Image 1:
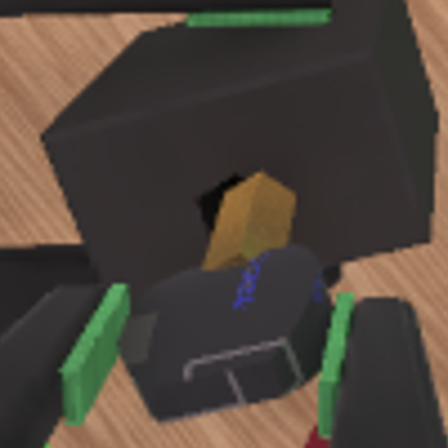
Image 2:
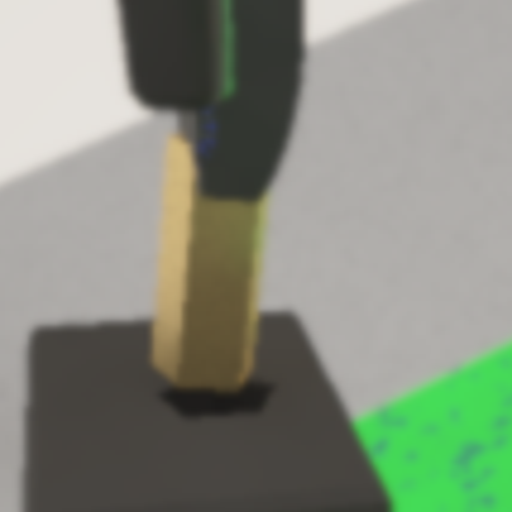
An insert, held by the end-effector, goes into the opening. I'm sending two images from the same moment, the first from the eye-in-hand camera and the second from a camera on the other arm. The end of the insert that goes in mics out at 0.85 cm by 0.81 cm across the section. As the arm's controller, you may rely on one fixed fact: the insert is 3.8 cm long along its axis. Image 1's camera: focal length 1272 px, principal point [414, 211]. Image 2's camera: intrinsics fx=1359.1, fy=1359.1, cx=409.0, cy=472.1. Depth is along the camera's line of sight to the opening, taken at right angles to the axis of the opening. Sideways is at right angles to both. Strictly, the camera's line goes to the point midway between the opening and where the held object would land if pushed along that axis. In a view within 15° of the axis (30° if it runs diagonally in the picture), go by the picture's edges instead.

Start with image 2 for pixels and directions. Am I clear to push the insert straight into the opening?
No. Swing the insert's rear end 8 degrees to the left, pivoting on its tip. Shift the insert 1 mm to the right and 4 mm toward the viewer. Then guide it straight in.
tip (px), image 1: [261, 202]
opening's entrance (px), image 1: [235, 213]
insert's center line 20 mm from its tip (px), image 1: [239, 292]
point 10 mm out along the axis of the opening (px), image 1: [221, 245]
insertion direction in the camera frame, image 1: [0.03, -0.37, 0.93]
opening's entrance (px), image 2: [218, 395]
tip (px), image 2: [204, 373]
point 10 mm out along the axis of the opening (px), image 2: [212, 277]
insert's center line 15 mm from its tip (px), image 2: [219, 196]
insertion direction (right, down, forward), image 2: [-0.01, 0.90, 0.43]
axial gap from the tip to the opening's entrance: 1 mm
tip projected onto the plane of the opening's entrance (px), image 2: [204, 380]
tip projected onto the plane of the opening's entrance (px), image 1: [262, 200]
